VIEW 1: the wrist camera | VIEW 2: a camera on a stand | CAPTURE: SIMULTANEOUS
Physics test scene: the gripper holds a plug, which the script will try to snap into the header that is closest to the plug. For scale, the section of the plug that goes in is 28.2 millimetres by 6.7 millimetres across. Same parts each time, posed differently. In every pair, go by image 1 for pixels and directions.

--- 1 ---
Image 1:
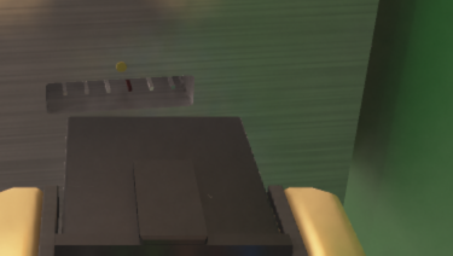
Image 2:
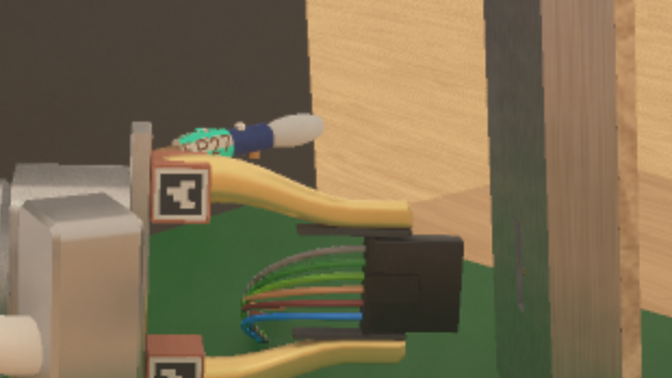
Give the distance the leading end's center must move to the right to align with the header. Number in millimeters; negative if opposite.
-3.7
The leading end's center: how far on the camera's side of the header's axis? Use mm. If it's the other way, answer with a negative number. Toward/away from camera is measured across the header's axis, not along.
4.1
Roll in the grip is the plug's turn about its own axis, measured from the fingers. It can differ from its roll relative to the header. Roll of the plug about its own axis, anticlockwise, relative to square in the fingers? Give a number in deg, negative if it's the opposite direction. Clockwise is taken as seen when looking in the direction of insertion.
0.0
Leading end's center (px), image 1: [153, 132]
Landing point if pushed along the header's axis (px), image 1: [134, 71]

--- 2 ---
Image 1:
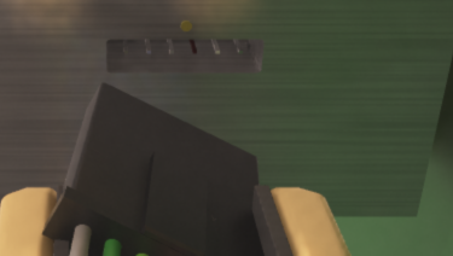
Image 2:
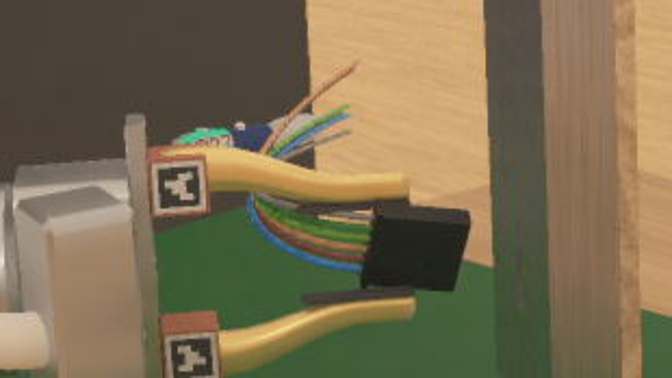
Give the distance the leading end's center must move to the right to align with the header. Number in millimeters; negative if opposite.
5.0
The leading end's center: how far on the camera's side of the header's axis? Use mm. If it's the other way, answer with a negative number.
-4.1
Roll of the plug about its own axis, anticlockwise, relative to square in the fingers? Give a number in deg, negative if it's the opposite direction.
-24.5
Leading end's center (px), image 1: [171, 133]
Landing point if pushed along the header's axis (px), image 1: [161, 80]

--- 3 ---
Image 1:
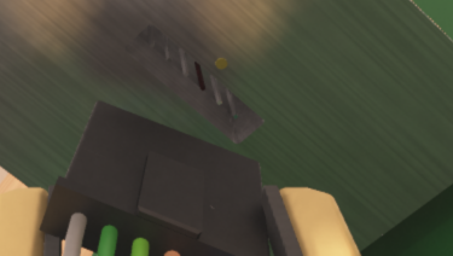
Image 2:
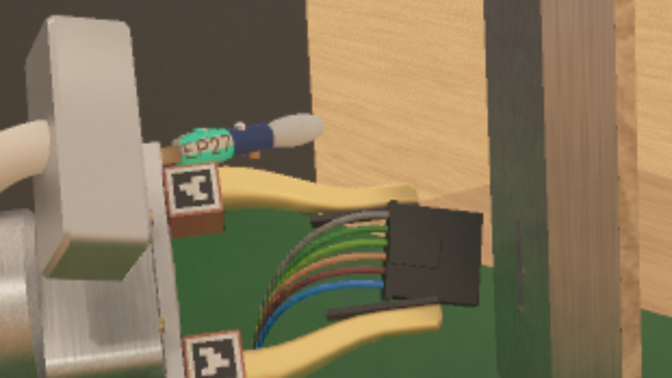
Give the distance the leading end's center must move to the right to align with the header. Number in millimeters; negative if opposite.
5.8
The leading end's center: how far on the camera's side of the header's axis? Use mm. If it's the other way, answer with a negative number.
-4.3
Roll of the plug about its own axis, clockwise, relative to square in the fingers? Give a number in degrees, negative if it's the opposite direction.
18.4
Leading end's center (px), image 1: [171, 147]
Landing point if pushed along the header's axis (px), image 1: [166, 111]

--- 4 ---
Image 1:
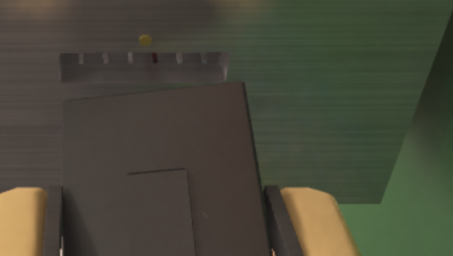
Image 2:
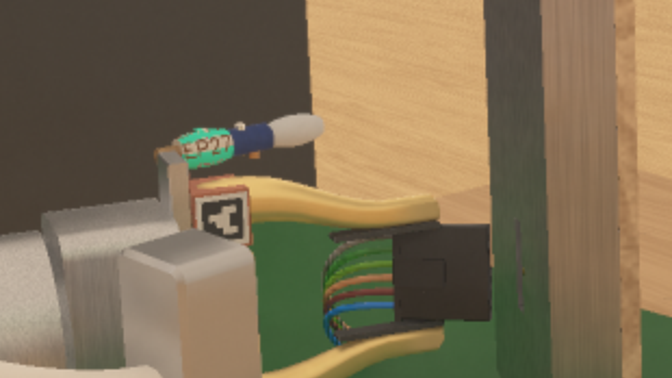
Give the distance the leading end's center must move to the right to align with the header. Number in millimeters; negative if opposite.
-1.1
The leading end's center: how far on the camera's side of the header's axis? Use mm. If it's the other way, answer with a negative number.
1.9
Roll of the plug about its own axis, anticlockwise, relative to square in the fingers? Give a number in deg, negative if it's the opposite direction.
12.0
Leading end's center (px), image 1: [153, 98]
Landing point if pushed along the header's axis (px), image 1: [149, 58]

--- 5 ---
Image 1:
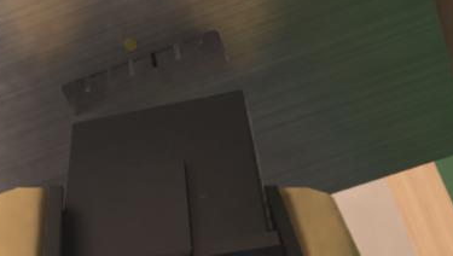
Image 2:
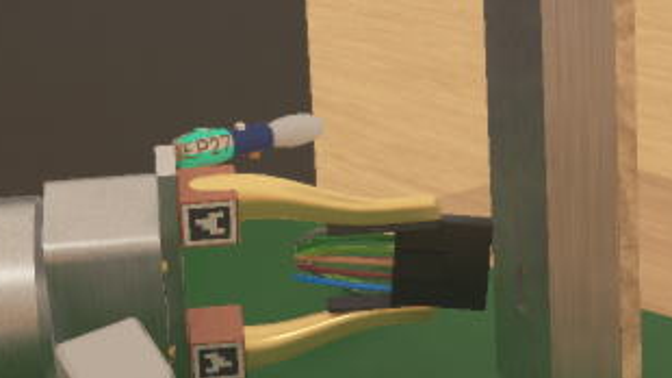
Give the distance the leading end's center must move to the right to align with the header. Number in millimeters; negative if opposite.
-1.5
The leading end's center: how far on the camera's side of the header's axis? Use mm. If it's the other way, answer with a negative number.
-4.0
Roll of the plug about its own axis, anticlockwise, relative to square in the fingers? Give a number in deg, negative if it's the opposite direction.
17.8
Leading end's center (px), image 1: [159, 120]
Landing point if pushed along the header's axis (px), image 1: [155, 93]

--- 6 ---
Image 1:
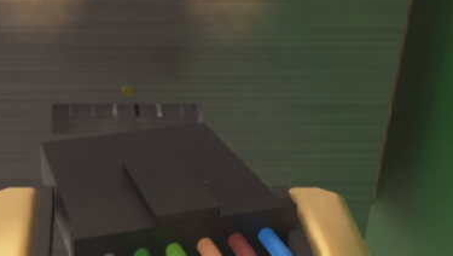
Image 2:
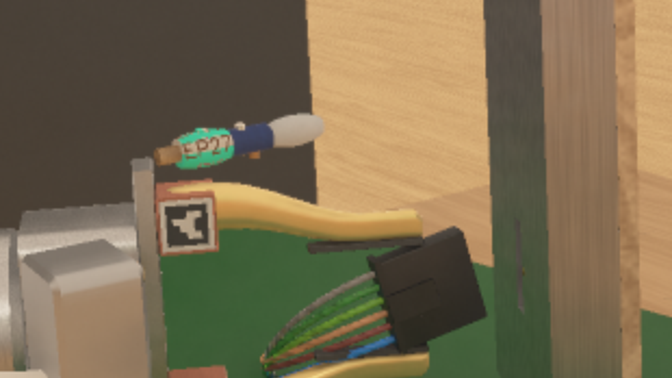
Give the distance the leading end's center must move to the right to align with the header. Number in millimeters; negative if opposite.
0.7
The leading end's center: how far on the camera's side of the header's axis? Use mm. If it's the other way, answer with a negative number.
4.6
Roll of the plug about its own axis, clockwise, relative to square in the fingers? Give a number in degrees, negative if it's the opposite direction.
-1.5
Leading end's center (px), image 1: [125, 150]
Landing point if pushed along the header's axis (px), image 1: [121, 98]
